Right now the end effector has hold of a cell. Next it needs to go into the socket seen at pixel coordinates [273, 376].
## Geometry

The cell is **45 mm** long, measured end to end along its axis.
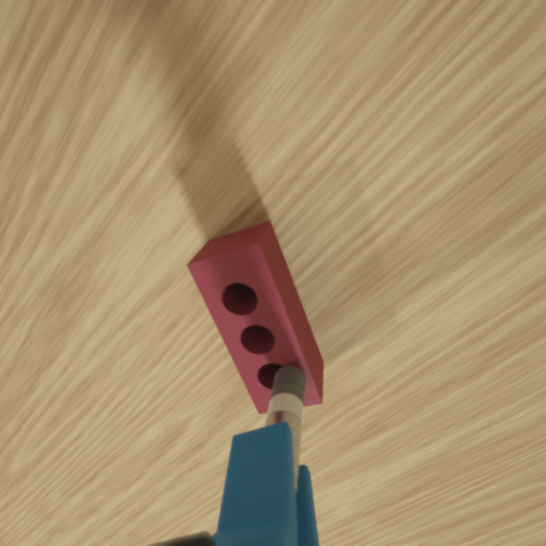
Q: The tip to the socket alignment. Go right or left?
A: left

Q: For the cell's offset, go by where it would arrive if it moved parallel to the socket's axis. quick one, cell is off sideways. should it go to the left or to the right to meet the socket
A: to the left

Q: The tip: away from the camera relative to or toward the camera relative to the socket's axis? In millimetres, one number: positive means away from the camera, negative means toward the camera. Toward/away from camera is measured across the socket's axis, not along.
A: -1

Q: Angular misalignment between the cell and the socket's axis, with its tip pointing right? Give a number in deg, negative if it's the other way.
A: 0

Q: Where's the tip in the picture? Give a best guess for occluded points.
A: (290, 378)

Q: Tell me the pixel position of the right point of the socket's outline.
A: (290, 380)

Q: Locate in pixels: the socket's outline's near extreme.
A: (276, 363)

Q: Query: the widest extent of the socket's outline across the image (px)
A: 34

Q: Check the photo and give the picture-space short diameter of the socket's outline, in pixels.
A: 26

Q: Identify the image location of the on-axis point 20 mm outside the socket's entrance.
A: (264, 423)

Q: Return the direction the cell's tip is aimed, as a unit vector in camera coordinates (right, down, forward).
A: [0.14, -0.37, 0.92]
